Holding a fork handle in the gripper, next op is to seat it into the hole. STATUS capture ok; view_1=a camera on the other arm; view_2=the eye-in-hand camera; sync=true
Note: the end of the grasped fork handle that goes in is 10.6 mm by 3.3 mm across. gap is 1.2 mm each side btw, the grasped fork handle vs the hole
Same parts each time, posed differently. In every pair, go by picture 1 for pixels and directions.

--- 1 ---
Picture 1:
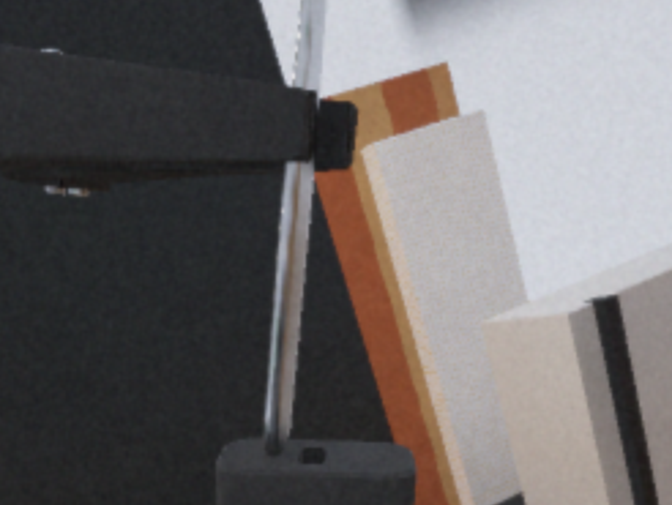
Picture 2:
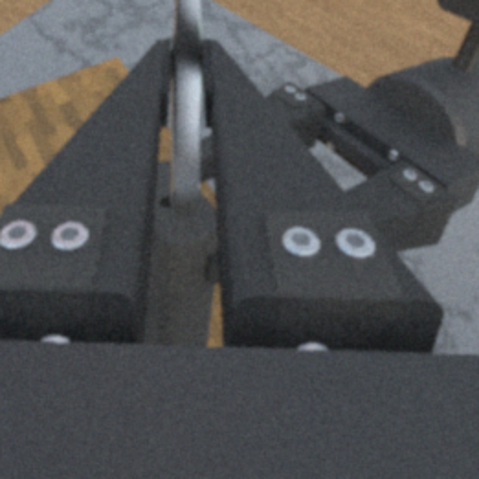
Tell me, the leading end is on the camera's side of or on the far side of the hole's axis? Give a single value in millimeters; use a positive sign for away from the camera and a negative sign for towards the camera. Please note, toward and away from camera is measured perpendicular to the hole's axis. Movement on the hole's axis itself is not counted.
+0.8

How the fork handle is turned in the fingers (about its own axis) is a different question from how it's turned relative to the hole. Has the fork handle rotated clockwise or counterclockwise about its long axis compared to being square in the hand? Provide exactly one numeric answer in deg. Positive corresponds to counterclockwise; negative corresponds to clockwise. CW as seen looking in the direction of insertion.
+16.7

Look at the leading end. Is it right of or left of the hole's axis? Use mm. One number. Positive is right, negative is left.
-8.1

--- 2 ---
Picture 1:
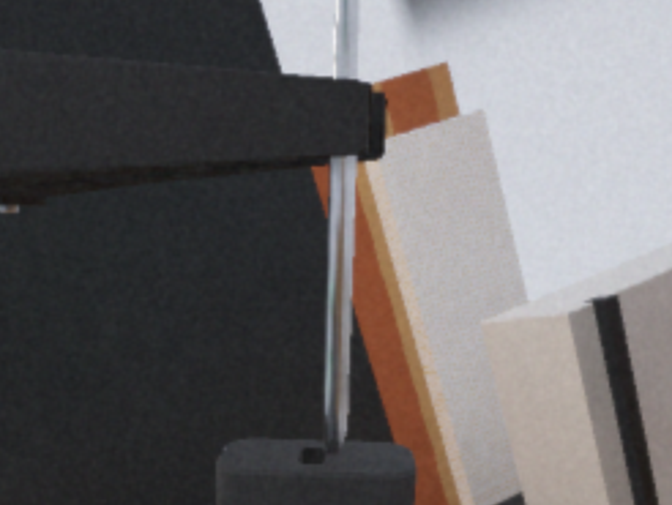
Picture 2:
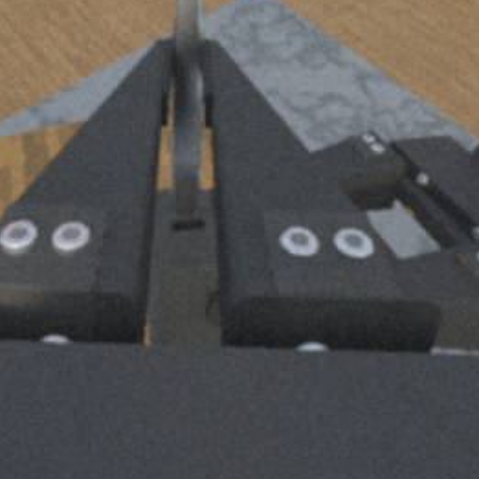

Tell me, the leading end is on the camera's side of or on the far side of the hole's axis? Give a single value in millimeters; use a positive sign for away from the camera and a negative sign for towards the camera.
-0.1

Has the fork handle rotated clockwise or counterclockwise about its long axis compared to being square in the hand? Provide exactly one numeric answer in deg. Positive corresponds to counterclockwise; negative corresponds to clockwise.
0.0

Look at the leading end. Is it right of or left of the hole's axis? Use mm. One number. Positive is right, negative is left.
+4.7
